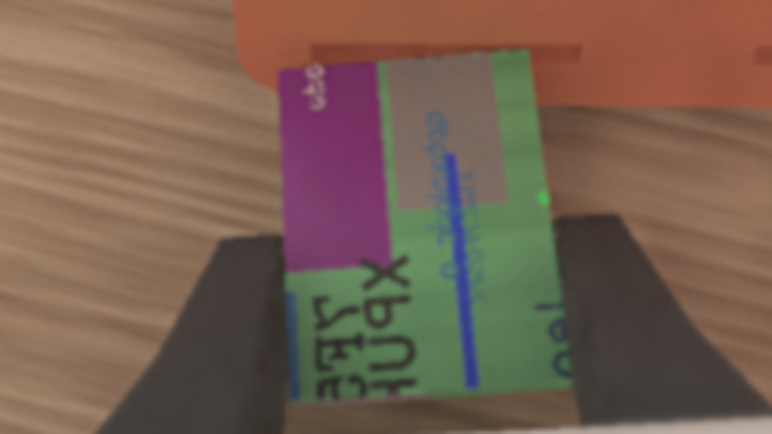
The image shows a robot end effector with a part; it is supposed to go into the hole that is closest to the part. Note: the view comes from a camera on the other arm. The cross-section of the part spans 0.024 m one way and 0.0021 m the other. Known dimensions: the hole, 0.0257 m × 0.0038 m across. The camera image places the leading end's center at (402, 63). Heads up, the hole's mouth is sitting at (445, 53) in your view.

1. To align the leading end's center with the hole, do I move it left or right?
right
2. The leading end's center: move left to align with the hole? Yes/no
no
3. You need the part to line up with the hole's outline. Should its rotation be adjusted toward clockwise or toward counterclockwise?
It should be adjusted toward clockwise.
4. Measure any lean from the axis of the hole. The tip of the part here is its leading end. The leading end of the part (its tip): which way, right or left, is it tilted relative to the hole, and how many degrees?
Left, 4°
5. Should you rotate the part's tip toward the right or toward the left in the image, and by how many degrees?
Toward the right, 4°
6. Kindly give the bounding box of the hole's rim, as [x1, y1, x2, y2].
[310, 43, 581, 64]
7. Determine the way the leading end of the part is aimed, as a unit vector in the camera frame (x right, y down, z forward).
[-0.04, -0.81, 0.58]
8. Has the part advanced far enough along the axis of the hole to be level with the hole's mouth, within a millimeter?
yes
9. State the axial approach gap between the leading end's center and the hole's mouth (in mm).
1
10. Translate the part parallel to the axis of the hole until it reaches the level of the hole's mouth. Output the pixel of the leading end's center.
(402, 55)
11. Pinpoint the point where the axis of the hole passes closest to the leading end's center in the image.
(445, 61)
